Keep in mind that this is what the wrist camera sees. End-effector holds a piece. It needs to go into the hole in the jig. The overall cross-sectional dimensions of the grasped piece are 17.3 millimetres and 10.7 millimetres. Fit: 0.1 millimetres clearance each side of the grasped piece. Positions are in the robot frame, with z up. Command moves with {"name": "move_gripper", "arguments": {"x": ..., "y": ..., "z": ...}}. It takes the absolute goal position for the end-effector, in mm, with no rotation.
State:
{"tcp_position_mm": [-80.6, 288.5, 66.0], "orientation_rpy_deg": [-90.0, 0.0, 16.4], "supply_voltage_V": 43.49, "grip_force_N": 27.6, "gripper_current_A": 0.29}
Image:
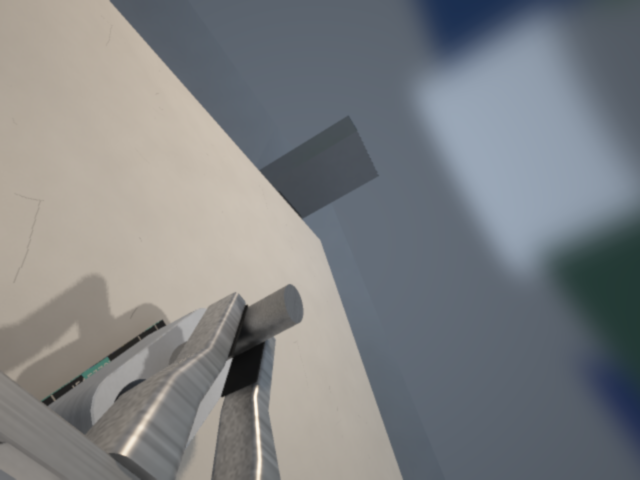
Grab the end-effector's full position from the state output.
[-80.6, 288.5, 66.0]
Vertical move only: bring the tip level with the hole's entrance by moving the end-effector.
{"name": "move_gripper", "arguments": {"x": -80.6, "y": 288.5, "z": 59.0}}
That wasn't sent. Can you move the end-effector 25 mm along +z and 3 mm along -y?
{"name": "move_gripper", "arguments": {"x": -80.6, "y": 285.5, "z": 91.0}}
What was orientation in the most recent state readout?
[-90.0, 0.0, 16.4]
